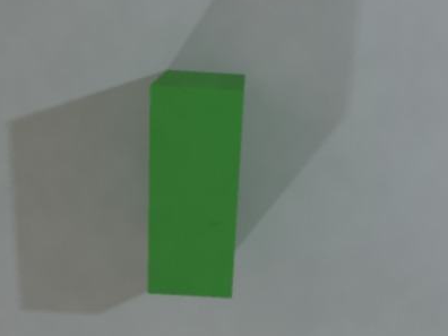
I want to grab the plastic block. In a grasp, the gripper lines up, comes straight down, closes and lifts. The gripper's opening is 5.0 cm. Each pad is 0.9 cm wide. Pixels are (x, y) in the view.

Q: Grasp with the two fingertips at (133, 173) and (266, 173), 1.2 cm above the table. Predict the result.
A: It's held firmly, and lifts cleanly.
